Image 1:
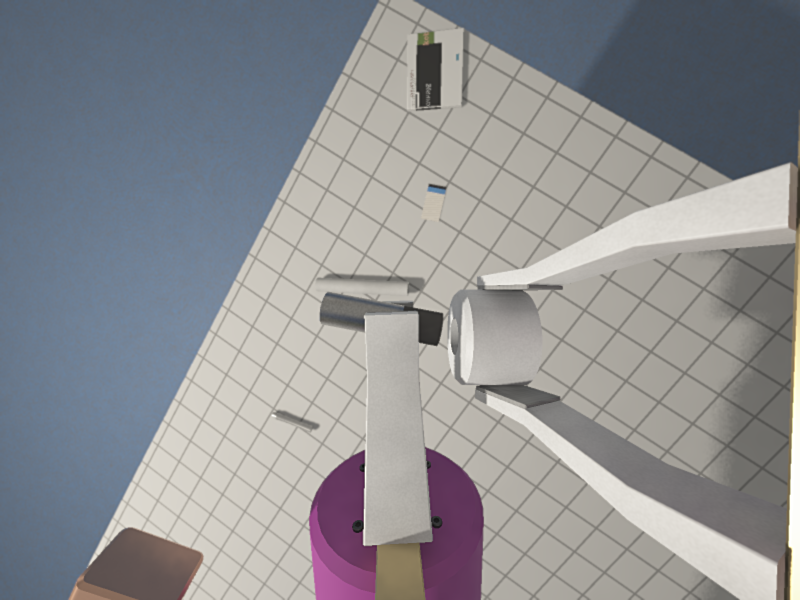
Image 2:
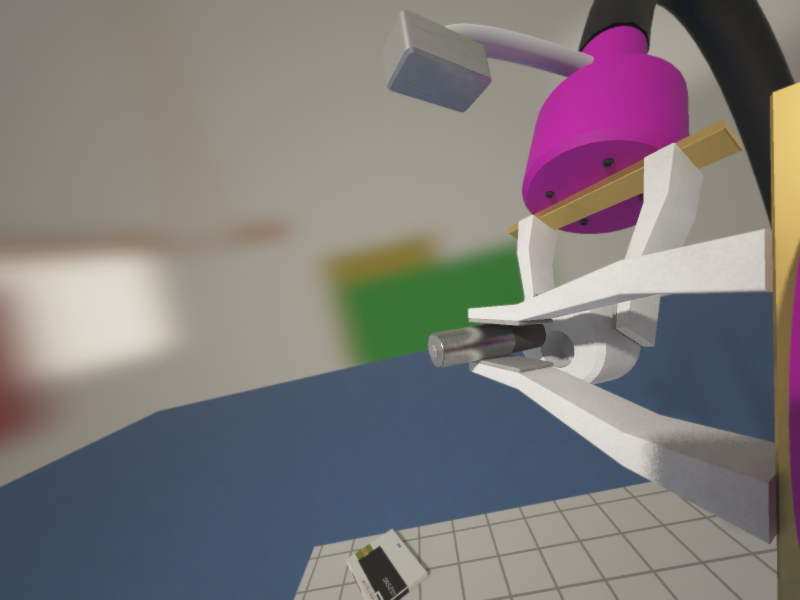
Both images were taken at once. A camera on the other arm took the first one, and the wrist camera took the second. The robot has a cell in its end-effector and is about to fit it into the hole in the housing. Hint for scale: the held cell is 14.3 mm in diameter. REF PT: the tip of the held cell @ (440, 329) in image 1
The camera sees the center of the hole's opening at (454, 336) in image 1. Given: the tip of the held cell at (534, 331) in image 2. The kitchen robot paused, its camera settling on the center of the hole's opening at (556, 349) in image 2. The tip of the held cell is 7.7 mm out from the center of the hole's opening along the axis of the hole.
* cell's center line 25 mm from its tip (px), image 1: (382, 318)
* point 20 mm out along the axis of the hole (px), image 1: (409, 335)
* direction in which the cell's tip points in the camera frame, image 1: [0.98, 0.18, -0.03]
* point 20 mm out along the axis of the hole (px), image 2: (525, 353)
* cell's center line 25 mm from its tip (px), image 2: (487, 340)
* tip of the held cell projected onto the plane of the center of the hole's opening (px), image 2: (545, 330)
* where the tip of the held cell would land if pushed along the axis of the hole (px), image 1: (458, 329)
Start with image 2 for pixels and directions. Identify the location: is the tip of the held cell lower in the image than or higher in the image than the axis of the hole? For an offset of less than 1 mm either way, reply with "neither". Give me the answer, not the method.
higher
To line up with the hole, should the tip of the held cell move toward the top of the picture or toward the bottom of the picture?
down
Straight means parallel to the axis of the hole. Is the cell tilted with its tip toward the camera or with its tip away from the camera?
It's tilted 9.9° with its tip toward the camera.
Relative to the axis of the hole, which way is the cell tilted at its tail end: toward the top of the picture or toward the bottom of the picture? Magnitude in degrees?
4.0° down
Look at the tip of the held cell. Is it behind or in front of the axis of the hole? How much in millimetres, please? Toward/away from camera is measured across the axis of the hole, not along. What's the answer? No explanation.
3.6 mm behind
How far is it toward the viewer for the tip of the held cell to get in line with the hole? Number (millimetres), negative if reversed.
+3.6
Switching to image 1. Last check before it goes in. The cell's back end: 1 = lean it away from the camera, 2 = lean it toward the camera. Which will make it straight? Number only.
2
